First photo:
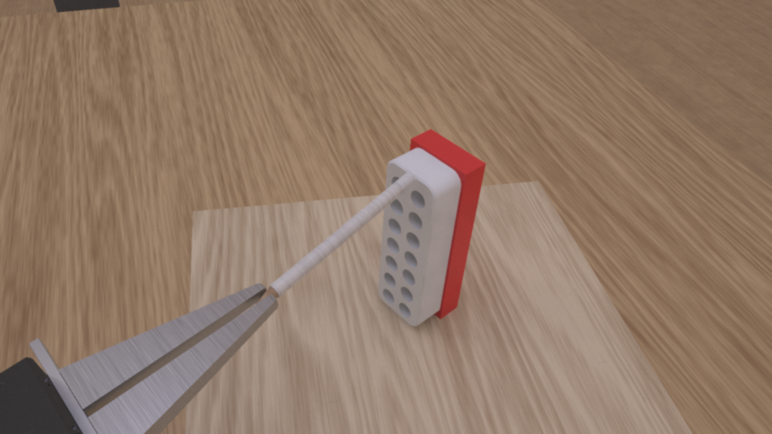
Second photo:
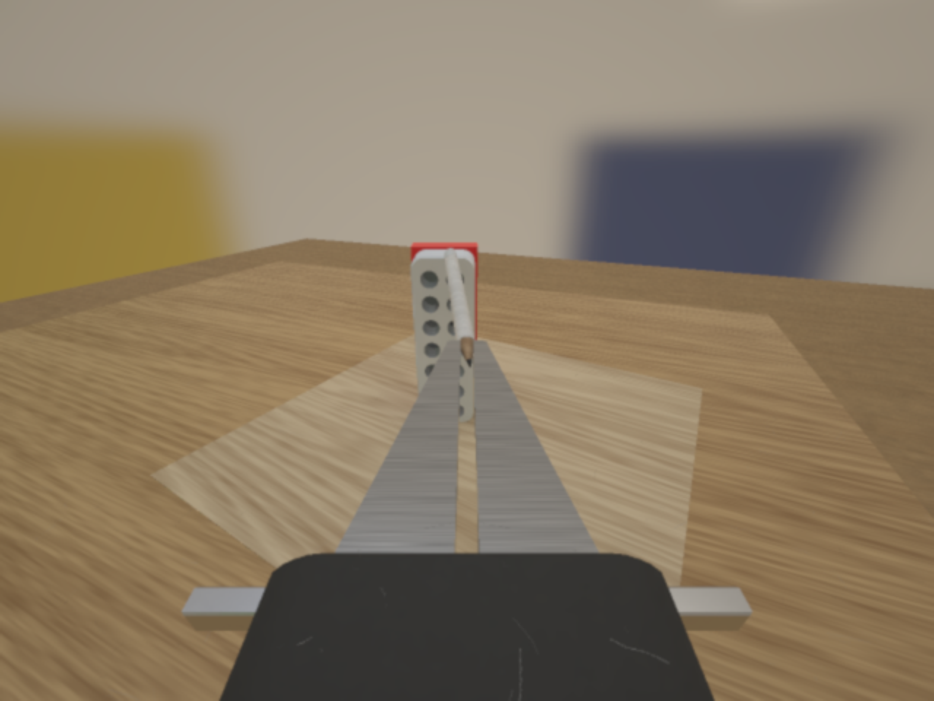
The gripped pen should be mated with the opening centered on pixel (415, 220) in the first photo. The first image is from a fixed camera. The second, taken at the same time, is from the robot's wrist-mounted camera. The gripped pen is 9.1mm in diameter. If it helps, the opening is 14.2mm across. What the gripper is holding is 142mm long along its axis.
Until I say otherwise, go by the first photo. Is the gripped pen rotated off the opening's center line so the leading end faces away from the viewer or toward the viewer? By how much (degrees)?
toward, 3°
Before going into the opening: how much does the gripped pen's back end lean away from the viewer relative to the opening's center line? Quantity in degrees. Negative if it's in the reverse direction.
3
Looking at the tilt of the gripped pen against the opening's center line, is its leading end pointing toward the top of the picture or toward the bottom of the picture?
up
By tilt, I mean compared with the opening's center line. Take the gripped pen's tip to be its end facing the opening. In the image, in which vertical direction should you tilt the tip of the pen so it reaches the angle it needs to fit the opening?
Down
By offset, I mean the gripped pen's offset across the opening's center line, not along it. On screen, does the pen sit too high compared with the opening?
Yes
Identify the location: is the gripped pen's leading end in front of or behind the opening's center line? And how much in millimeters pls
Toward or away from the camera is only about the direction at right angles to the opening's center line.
in front, 30.0 mm
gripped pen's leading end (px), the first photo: (411, 177)
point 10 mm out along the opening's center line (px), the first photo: (405, 226)
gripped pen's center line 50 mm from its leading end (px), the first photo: (360, 219)
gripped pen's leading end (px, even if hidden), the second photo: (450, 254)
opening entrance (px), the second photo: (455, 304)
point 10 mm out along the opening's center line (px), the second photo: (455, 308)
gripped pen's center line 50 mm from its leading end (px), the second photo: (455, 281)
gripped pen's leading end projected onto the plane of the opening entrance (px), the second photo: (450, 252)
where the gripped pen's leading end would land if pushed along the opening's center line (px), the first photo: (417, 174)
